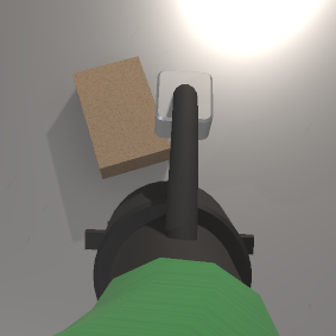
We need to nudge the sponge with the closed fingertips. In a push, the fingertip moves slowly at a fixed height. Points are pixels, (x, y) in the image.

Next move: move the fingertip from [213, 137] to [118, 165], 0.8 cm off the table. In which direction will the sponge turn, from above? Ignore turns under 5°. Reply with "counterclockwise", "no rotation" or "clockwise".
clockwise
